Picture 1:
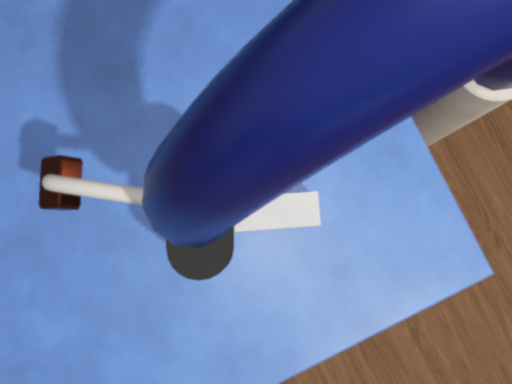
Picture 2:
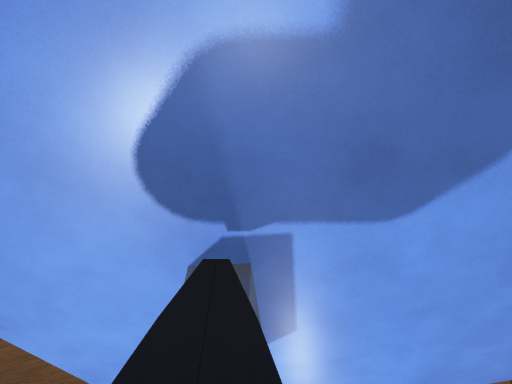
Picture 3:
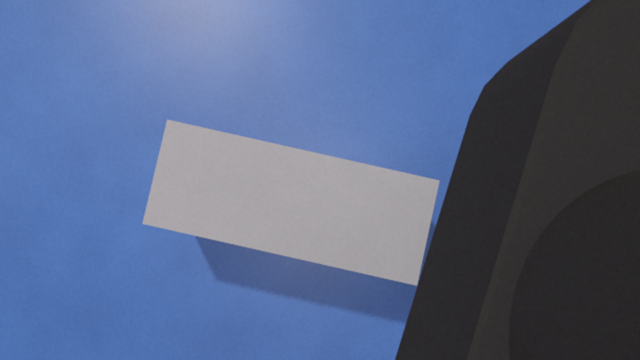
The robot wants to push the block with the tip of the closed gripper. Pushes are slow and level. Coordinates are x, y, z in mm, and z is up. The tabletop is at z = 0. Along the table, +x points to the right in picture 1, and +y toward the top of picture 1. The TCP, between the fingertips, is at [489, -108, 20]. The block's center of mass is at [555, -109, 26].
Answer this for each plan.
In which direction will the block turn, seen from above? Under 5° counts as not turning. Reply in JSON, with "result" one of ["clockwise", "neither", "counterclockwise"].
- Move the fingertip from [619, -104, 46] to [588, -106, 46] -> {"result": "neither"}
